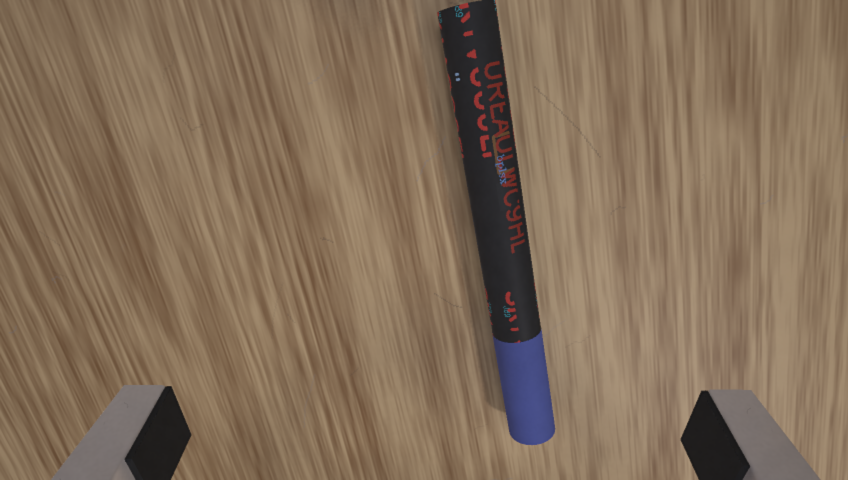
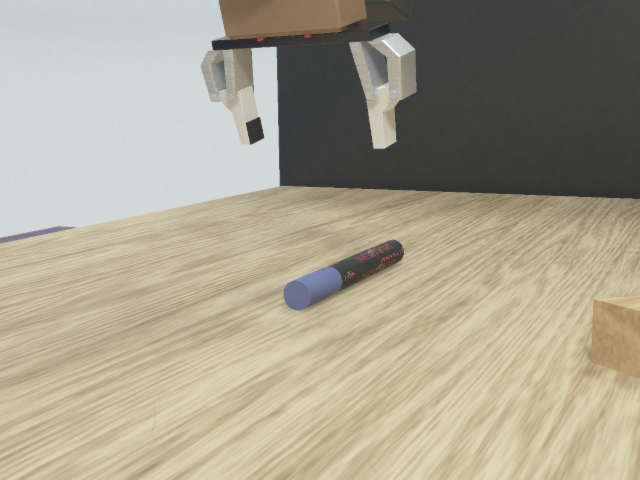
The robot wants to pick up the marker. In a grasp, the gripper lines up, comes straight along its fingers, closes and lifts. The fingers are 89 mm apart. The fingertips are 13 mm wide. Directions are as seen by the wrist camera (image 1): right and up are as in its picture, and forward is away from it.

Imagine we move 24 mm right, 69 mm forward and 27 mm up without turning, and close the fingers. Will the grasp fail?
No.

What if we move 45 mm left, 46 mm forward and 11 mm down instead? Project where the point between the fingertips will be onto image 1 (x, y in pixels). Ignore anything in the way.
[262, 397]

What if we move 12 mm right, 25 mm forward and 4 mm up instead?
[487, 357]

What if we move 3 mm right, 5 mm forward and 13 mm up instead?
[447, 331]

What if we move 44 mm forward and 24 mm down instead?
[430, 448]

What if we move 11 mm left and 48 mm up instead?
[369, 142]

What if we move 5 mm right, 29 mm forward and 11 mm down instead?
[454, 415]
